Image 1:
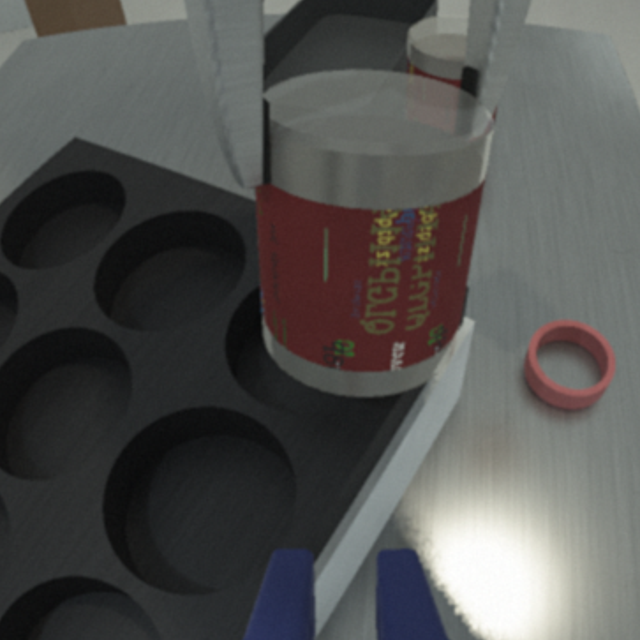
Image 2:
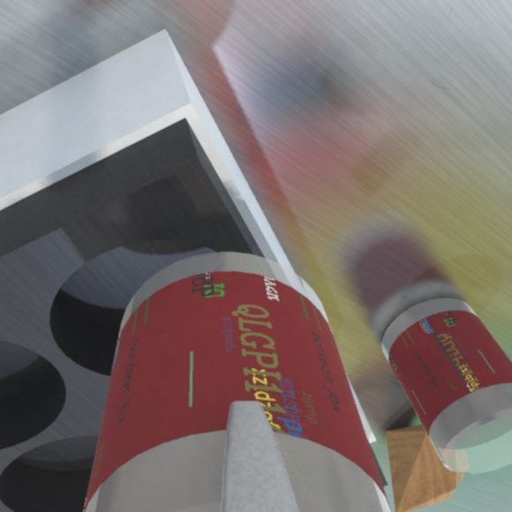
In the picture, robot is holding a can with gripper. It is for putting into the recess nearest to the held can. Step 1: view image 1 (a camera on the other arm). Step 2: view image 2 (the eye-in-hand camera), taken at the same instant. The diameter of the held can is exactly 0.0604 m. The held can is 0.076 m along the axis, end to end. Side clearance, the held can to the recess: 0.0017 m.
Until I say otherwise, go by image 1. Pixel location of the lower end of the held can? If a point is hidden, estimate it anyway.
[360, 332]

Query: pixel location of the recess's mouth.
[313, 334]

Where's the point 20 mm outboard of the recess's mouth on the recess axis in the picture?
[308, 299]

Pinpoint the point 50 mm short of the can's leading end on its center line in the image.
[368, 190]

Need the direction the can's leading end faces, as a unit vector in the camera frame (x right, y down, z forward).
[-0.06, 0.72, 0.69]

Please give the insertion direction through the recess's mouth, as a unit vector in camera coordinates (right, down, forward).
[0.01, 0.52, 0.85]

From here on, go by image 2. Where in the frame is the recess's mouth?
[152, 315]

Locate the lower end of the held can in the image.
[224, 337]

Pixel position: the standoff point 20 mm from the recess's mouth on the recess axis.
[159, 368]

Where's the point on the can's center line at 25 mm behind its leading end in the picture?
[228, 403]

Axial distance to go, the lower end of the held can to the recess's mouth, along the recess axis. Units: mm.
18 mm

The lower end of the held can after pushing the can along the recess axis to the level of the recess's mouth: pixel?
[212, 292]

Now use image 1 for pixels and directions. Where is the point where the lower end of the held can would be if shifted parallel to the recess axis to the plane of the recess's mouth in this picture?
[361, 363]

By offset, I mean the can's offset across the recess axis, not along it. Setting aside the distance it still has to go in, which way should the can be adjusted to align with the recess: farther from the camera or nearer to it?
Farther

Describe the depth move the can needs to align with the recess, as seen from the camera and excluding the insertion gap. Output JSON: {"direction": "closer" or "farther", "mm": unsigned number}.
{"direction": "farther", "mm": 14}

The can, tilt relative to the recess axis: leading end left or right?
left

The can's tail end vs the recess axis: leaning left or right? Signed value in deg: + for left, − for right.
-5.7

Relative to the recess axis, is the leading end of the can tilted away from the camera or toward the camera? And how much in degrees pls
toward, 14.4°

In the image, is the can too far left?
No
